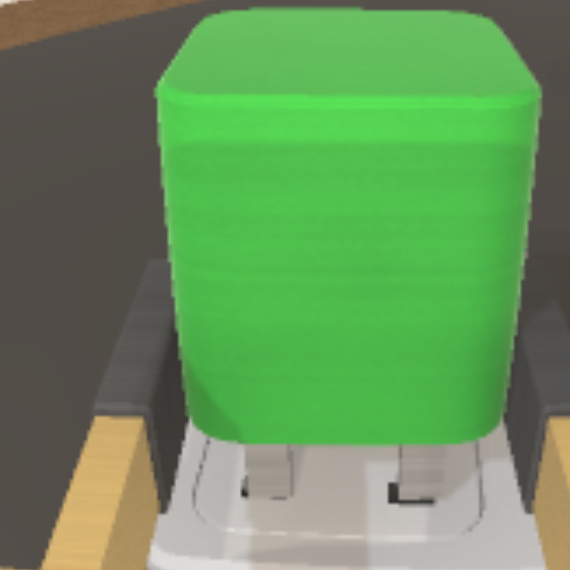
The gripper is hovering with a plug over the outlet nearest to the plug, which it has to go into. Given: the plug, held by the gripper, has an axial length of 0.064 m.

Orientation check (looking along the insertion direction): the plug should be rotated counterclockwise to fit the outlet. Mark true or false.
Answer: False
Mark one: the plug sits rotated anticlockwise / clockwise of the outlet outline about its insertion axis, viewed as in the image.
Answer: anticlockwise
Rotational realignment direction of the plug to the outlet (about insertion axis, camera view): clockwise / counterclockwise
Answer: clockwise
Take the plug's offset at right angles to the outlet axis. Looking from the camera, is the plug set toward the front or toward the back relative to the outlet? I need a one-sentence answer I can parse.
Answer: It is set toward the front.
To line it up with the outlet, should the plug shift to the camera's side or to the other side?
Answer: the other side
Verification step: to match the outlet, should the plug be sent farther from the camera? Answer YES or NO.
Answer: YES
